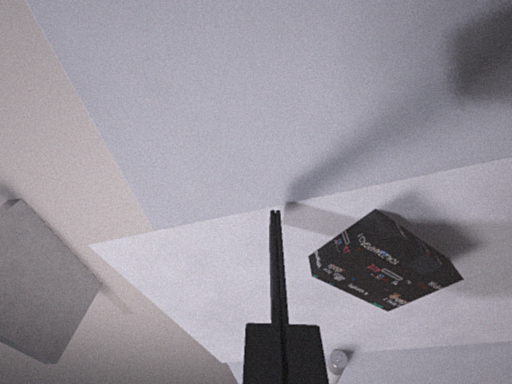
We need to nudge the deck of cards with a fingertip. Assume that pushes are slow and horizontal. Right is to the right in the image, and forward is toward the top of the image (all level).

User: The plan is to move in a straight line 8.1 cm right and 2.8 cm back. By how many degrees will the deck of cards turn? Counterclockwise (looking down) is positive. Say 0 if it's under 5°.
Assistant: -12

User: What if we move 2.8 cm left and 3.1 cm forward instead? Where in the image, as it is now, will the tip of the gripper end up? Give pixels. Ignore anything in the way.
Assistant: (225, 181)
